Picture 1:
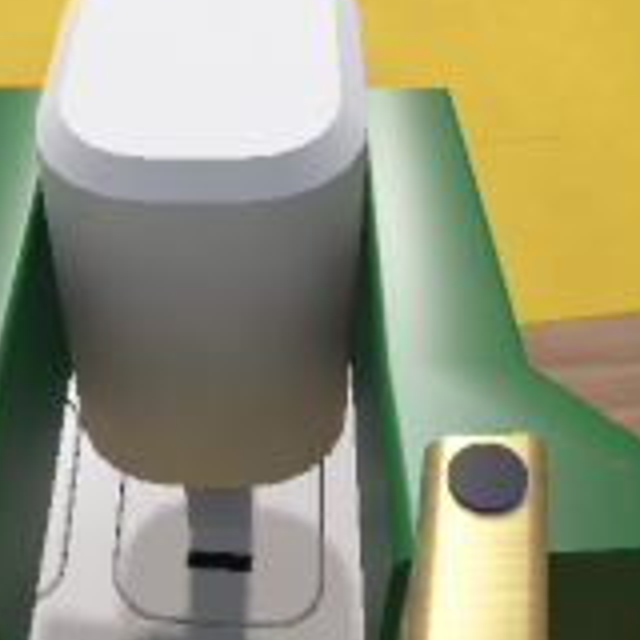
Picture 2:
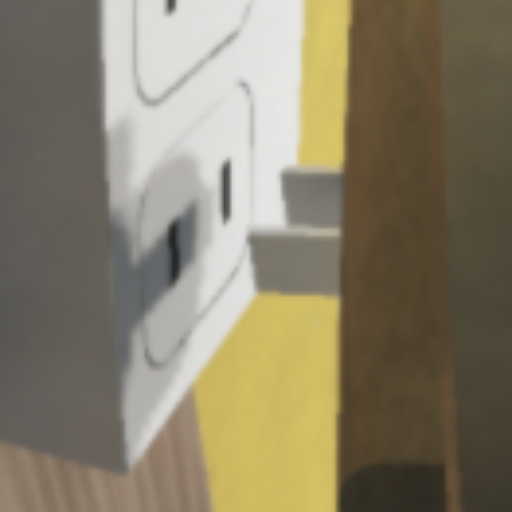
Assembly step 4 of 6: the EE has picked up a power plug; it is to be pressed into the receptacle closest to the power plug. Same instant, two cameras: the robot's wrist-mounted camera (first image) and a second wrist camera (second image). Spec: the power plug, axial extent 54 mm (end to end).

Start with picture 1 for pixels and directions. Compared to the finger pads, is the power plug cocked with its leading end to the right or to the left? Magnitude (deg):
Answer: 0°

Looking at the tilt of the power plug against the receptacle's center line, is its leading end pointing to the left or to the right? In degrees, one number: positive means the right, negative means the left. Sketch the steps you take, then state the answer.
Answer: Leading end at (222, 473)
50 mm back along its center line: (206, 81)
If it were straight, that would be at (277, 143)
The difference has a component of 82.9 px to the left
At about 13.72 px/mm, that's 82.9 / 13.72 = 6.0 mm
Its rear end leans asin(6.0 / 50) = 7° that way, so its leading end points to the right
Final answer: 7

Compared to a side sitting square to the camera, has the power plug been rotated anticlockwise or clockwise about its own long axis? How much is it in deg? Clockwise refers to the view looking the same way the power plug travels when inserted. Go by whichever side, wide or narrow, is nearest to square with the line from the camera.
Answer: clockwise, 4°

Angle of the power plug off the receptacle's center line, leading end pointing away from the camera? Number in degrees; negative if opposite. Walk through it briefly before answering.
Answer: If it were straight, the power plug would be seen about 28° from end-on
It's seen about 35° from end-on
Its rear end leans 35 - 28 = 7° further from the camera, so its leading end points nearer to the camera
Final answer: -7

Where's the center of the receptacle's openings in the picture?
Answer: (222, 508)

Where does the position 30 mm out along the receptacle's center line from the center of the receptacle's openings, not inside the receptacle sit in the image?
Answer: (248, 359)

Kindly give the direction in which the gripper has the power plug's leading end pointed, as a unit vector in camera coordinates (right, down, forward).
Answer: [0.01, 0.80, 0.60]

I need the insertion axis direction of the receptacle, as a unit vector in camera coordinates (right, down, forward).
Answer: [-0.09, 0.71, 0.70]

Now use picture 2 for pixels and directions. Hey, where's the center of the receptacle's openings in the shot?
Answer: (200, 221)

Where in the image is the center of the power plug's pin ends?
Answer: (268, 226)

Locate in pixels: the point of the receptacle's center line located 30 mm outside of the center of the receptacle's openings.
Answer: (498, 282)

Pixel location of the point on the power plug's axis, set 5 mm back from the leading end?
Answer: (318, 228)

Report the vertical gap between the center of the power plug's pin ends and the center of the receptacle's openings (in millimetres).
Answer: 6.8 mm

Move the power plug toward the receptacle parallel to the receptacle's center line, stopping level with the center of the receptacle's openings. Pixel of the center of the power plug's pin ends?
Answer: (203, 213)

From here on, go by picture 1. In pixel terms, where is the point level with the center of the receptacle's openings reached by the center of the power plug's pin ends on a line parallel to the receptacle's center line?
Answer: (217, 502)
